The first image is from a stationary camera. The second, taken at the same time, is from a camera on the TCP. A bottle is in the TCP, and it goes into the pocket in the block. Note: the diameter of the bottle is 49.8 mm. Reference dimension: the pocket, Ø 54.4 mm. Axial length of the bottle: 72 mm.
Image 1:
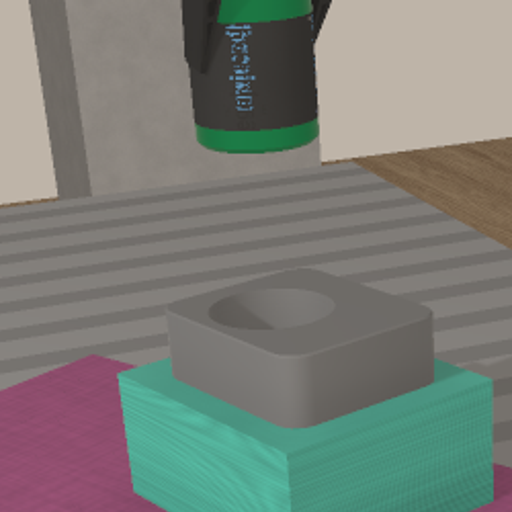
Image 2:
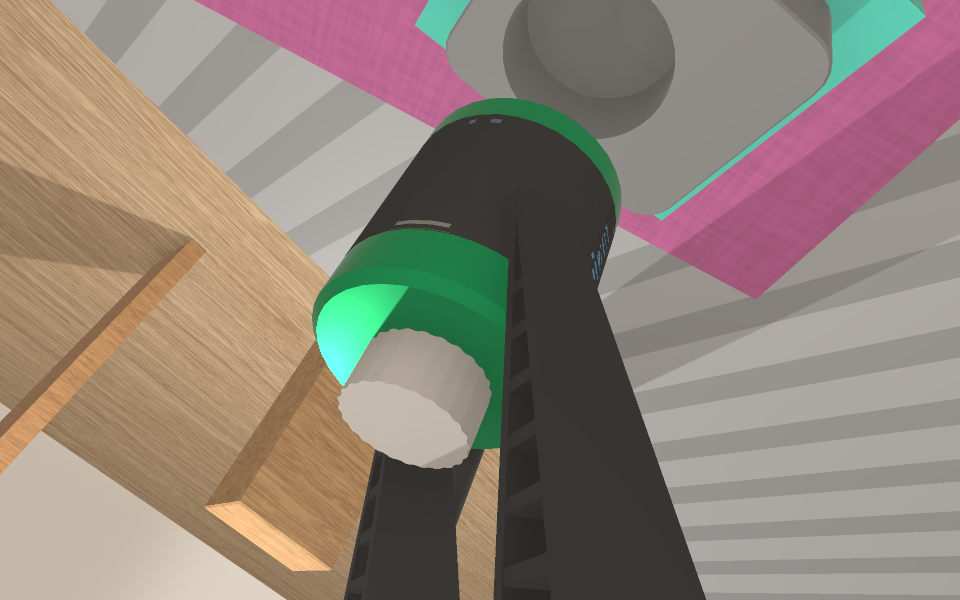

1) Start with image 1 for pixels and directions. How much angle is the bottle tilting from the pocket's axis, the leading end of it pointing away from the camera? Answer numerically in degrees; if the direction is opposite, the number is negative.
0
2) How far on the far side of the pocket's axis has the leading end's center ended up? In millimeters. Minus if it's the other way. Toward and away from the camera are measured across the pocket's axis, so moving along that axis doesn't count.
+1.4
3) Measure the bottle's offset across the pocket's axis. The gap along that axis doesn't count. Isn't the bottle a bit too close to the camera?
No
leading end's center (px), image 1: [258, 140]
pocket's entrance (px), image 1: [271, 308]
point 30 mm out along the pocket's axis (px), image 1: [265, 238]
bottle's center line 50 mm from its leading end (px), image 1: [247, 8]
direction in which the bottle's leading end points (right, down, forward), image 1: [0.03, 0.86, 0.50]
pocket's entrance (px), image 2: [585, 62]
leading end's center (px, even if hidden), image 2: [520, 187]
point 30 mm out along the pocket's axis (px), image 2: [561, 111]
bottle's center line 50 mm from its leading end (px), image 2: [448, 334]
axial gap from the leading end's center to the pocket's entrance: 69.7 mm
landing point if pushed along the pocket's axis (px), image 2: [584, 58]
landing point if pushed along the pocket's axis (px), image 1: [271, 307]
